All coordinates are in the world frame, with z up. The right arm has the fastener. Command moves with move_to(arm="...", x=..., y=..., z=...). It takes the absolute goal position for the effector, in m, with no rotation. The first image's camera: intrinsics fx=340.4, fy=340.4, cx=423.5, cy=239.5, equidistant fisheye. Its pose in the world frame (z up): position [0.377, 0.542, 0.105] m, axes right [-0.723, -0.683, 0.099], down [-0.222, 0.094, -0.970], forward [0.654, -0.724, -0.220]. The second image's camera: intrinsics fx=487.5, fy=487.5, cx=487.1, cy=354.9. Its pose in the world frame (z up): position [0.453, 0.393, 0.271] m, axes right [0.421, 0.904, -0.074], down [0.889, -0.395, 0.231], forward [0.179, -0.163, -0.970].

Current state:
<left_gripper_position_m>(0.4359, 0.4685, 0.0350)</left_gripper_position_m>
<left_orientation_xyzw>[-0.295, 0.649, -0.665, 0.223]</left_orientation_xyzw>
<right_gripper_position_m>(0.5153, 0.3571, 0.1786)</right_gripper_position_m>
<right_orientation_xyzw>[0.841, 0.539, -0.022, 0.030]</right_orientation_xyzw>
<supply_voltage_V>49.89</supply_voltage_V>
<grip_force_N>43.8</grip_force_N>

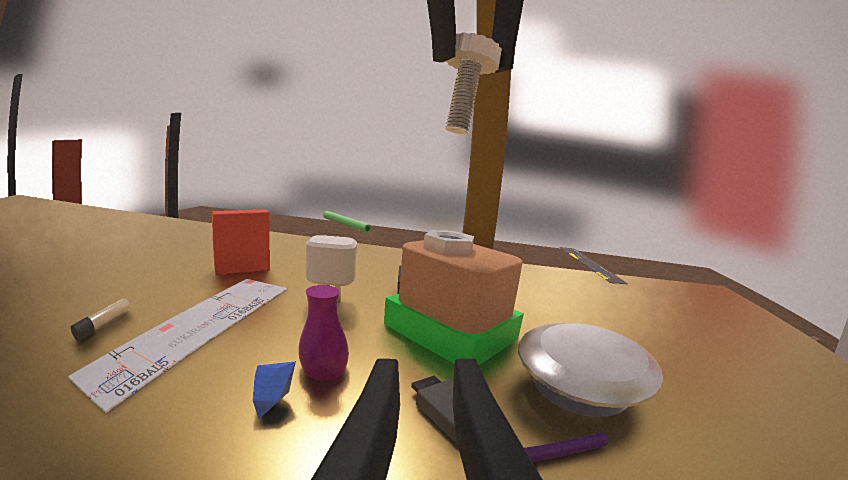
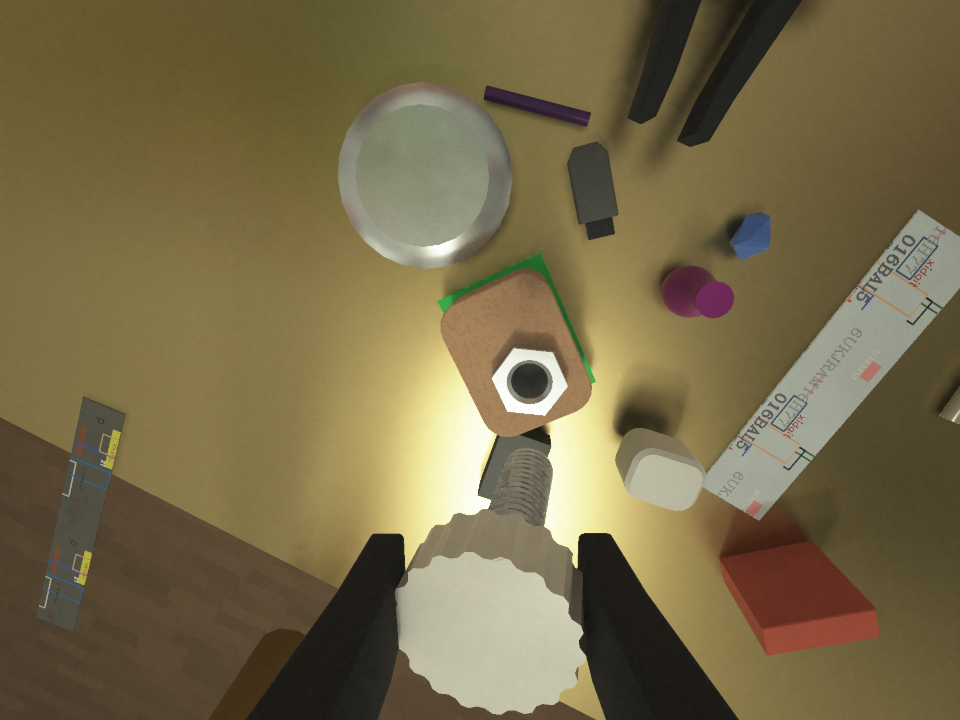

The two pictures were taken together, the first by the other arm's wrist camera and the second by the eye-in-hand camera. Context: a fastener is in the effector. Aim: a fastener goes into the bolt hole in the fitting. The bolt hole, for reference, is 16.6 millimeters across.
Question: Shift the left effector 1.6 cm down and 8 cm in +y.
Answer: move_to(arm="left", x=0.4359, y=0.5485, z=0.0190)
